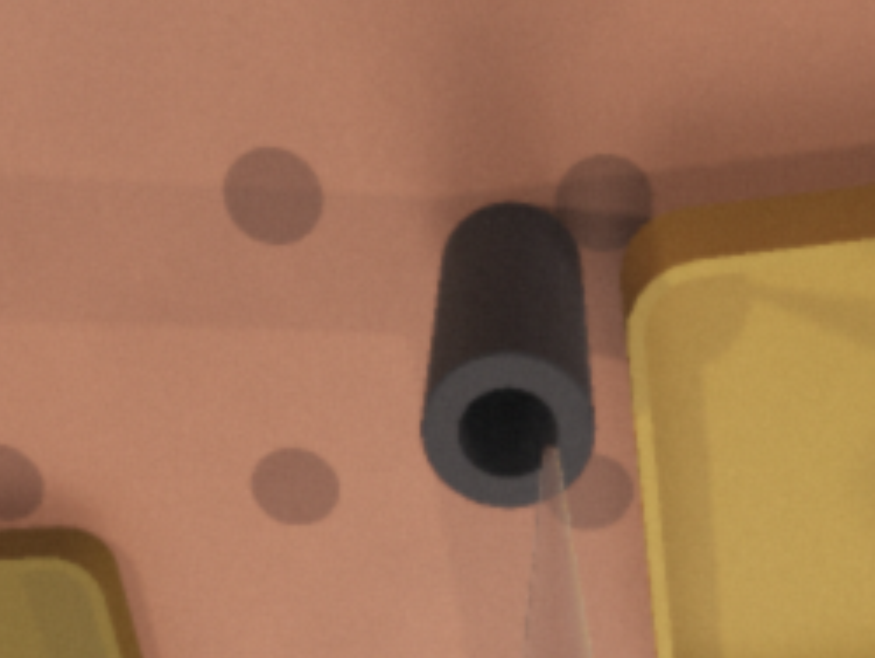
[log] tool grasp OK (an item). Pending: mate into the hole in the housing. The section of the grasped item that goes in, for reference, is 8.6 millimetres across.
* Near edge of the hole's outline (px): [507, 387]
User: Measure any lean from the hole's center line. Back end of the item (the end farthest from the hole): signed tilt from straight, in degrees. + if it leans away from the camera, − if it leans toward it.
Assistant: 4°
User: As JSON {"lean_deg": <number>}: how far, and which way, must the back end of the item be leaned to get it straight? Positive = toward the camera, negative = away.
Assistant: {"lean_deg": 4}
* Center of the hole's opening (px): [508, 433]
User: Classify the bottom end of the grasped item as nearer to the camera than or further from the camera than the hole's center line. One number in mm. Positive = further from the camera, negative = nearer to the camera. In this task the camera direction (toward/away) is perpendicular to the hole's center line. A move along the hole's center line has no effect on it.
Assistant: -2.9
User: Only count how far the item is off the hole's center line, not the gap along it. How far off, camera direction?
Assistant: 2.9 mm too close to the camera.
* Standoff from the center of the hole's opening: 10.5 mm
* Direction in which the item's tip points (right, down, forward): [-0.01, -0.62, 0.79]
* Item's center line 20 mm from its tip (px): [553, 544]
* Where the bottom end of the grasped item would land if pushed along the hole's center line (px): [549, 413]
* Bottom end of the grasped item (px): [550, 451]
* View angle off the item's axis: 31°
